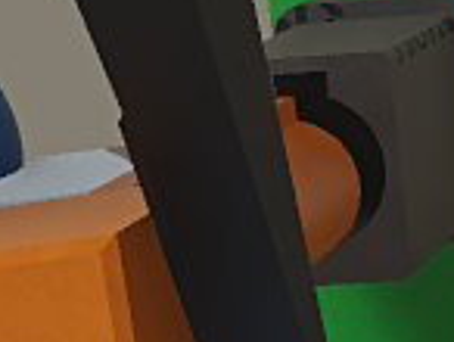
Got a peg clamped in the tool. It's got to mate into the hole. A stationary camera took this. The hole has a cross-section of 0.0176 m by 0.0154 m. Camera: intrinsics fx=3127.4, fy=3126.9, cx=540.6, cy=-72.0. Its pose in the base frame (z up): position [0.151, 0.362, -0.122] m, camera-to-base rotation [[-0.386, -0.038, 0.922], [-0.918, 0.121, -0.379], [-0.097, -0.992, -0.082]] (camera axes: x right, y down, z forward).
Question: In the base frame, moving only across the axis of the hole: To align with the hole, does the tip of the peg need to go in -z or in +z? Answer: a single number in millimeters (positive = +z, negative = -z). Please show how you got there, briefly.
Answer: Move right ≈ -0.5 mm, along [-0.56, -0.83, -0.10]
Move down in the image ≈ -0.2 mm, along [0.06, 0.08, -1.00]
z: -0.5 × -0.1 + -0.2 × -1.0 = 0.2 mm
Answer: +0.2
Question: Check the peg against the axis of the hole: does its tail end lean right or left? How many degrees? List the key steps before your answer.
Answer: Leading end at (290, 190)
50 mm back along its center line: (166, 278)
If it were straight, that would be at (121, 304)
The difference has a component of 45.1 px right
At about 12.0 px/mm, that's 45.1 / 12.0 = 3.8 mm
Its tail end leans asin(3.8 / 50) = 4° that way, so its leading end points left
Answer: 4° right
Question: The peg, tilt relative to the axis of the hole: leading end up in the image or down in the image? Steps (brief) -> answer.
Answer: Leading end at (290, 190)
50 mm back along its center line: (166, 278)
If it were straight, that would be at (121, 304)
The difference has a component of 27.1 px up in the image
At about 12.31 px/mm, that's 27.1 / 12.31 = 2.2 mm
Its tail end leans asin(2.2 / 50) = 3° that way, so its leading end points down in the image
Answer: down
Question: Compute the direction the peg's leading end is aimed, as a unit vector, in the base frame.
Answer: [0.87, -0.49, -0.04]
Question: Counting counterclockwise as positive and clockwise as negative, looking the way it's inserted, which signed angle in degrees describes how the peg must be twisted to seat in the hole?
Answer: -4°
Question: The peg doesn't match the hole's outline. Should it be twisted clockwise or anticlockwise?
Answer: clockwise
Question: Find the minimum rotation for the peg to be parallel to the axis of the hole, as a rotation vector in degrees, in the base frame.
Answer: [-1, -2, -5]
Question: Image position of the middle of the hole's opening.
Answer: (309, 171)
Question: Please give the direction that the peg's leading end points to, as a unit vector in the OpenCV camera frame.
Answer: [0.12, -0.06, 0.99]
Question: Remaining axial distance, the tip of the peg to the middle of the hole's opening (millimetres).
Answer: 8.9 mm
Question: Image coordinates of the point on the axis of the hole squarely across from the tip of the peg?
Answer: (285, 188)
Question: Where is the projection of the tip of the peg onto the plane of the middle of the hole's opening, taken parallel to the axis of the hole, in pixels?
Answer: (315, 174)
